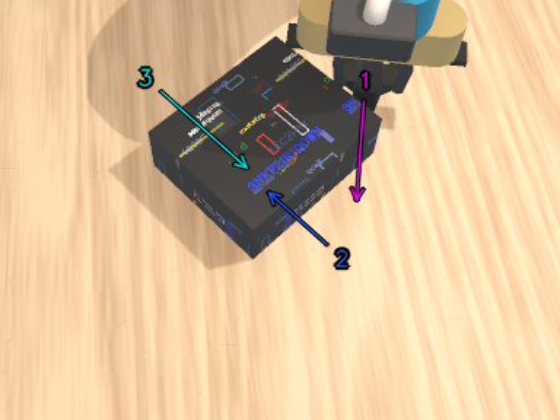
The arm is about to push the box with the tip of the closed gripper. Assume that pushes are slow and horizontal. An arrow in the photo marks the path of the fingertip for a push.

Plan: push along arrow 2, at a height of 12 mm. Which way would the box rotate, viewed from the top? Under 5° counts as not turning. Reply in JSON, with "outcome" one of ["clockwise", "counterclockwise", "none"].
{"outcome": "clockwise"}
